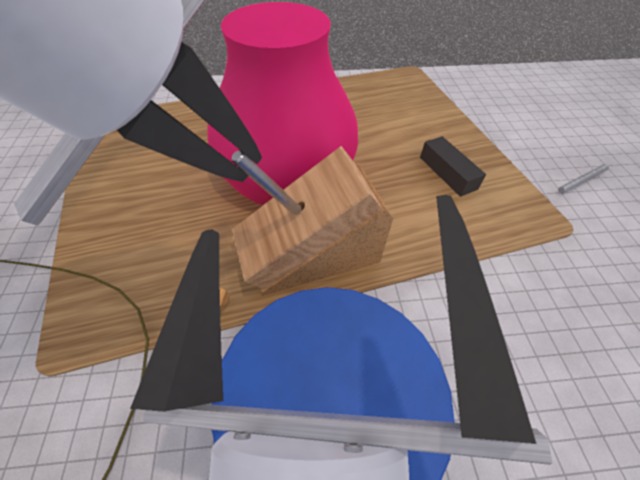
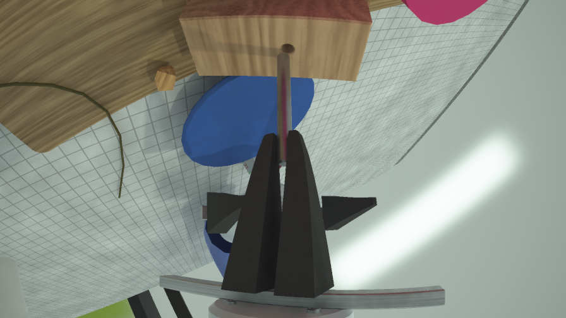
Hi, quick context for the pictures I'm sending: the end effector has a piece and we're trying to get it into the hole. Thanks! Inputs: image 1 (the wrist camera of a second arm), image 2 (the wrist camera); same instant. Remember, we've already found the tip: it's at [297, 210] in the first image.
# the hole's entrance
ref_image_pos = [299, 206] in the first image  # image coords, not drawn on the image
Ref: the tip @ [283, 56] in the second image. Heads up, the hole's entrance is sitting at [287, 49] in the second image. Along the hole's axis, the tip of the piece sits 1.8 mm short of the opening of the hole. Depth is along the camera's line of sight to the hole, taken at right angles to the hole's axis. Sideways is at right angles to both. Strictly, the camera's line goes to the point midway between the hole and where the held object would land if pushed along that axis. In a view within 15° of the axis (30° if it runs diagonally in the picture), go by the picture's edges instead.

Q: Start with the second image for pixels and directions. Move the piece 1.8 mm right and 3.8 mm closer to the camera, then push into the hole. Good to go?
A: Not yet. Tilt the piece's back end 5° left and 4° closer to the camera, pivoting on its tip. Then make that move, and guide it straight in.
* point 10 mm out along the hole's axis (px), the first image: [290, 199]
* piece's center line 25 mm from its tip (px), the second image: [283, 93]
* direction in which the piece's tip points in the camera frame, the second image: [-0.01, -0.93, 0.37]
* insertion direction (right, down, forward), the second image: [0.07, -0.90, 0.43]
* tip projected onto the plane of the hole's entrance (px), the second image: [283, 54]
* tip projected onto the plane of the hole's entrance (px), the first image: [298, 212]

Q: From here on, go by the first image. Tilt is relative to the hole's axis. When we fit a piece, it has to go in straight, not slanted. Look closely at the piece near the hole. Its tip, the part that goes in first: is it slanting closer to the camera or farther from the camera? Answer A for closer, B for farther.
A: B
